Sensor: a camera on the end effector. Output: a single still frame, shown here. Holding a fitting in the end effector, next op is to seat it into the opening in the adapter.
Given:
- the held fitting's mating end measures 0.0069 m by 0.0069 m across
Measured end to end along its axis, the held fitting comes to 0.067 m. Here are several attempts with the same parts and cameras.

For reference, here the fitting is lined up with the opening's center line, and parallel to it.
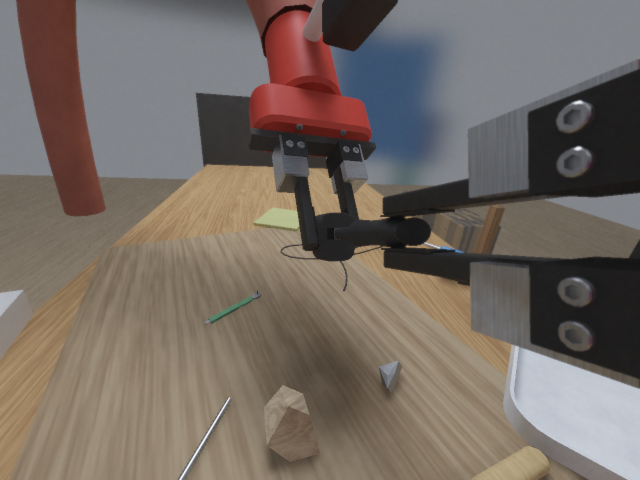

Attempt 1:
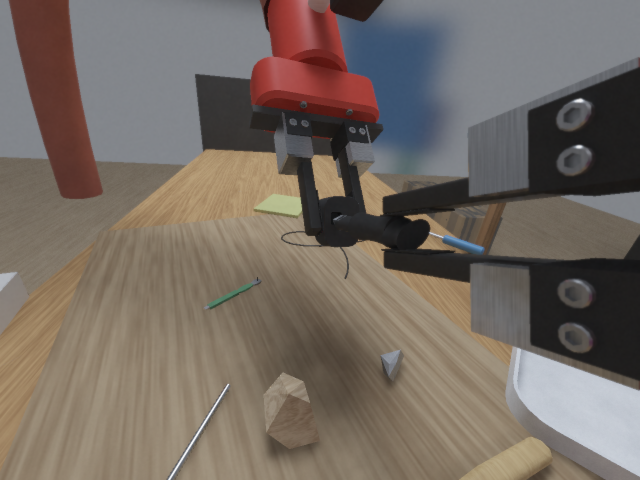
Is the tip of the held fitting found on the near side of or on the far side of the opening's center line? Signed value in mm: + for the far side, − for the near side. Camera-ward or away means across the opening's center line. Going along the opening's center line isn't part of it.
+0.6
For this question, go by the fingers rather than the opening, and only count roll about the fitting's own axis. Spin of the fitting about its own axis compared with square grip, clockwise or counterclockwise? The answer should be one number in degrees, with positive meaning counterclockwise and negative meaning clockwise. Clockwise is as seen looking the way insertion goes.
+28
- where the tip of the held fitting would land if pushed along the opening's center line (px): (337, 222)

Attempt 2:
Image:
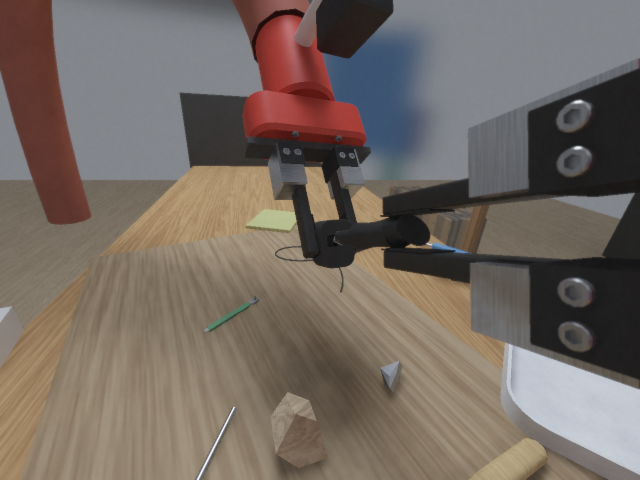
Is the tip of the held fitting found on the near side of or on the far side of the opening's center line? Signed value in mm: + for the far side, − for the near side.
-1.0
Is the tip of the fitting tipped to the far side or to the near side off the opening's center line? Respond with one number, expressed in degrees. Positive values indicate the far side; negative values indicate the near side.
+2
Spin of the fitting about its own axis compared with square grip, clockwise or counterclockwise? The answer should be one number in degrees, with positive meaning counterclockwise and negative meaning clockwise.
-25
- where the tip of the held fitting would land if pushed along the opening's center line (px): (331, 238)

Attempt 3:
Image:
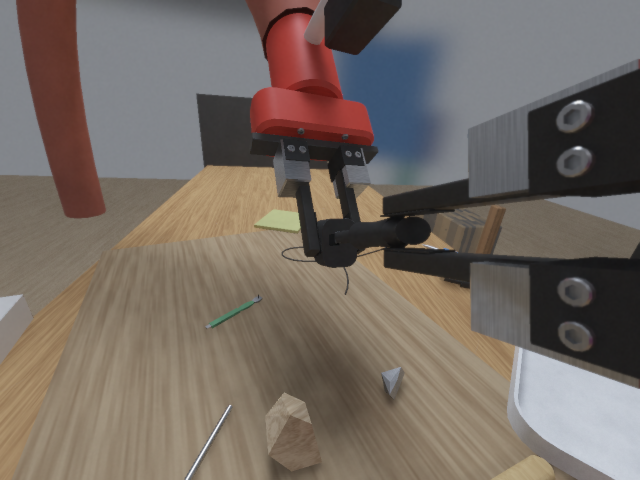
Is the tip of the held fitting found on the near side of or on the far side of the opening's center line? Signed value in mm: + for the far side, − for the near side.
-0.1
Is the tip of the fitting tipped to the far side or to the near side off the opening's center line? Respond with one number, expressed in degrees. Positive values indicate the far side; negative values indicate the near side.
0
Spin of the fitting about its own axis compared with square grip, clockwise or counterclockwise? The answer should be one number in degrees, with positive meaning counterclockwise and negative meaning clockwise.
0
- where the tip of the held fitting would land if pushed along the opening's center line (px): (334, 237)

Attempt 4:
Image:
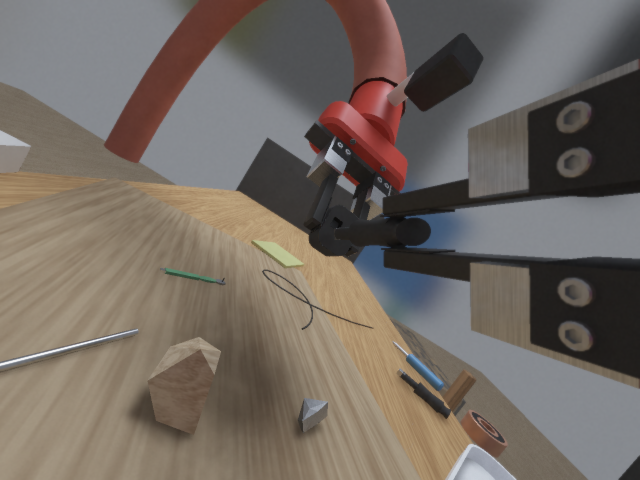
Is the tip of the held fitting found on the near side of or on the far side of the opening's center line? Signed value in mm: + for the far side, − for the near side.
-6.4
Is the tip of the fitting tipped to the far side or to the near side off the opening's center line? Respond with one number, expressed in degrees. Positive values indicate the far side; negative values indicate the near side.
+4
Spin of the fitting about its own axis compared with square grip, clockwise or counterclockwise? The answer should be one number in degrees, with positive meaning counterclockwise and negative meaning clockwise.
+2
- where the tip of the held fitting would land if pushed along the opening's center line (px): (330, 235)

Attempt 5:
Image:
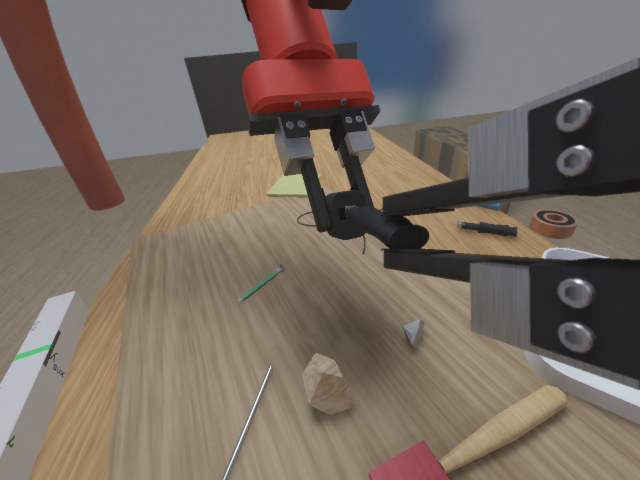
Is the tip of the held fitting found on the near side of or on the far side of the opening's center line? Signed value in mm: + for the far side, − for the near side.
-1.2
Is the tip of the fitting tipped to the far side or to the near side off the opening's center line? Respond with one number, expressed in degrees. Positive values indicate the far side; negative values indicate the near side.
+4
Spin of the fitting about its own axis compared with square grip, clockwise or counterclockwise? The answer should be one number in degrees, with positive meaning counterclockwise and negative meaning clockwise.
+5
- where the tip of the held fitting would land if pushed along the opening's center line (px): (342, 210)

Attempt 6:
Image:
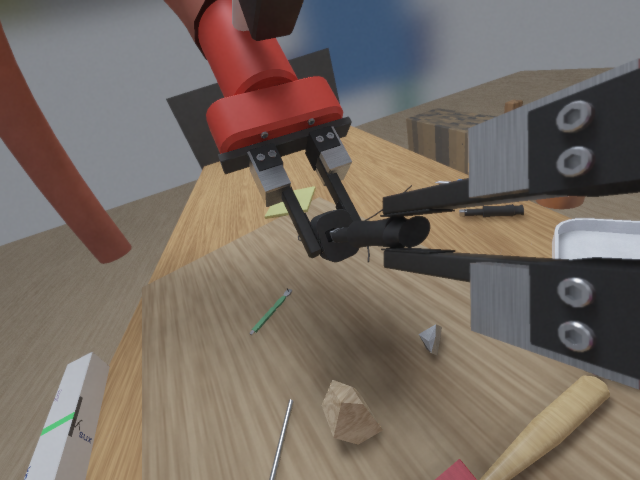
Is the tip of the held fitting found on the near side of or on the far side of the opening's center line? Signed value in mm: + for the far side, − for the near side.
0.0
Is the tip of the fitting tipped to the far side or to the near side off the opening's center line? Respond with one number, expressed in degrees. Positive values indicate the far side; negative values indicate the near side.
-7
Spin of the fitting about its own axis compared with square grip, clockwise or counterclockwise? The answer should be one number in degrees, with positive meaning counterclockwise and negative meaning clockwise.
+23
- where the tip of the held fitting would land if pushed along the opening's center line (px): (331, 235)

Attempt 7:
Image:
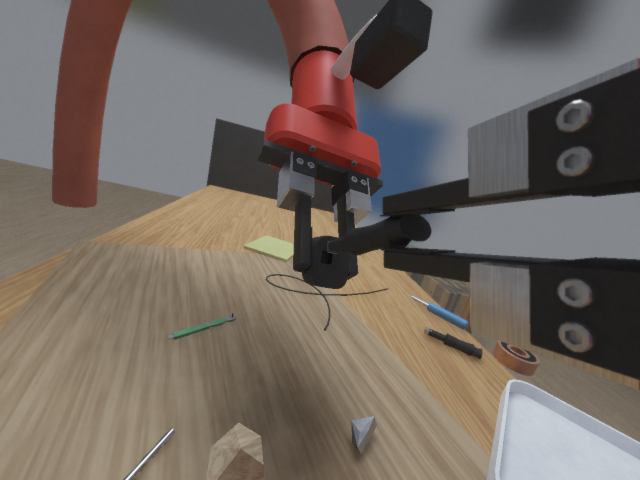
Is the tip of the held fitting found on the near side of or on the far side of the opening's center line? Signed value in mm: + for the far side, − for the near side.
+2.3
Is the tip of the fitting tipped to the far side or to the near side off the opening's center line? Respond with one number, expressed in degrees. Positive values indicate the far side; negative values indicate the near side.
-3
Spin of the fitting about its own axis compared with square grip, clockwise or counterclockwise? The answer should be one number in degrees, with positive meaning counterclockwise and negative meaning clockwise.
-11
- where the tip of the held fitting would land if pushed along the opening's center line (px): (329, 247)
